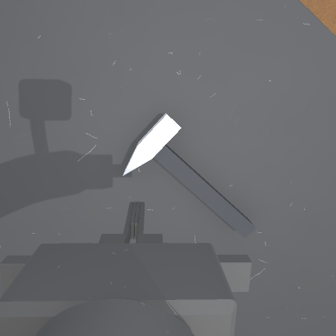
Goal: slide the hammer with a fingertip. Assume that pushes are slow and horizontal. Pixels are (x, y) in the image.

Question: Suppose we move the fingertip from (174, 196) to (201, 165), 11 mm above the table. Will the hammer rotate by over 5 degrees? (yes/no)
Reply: yes
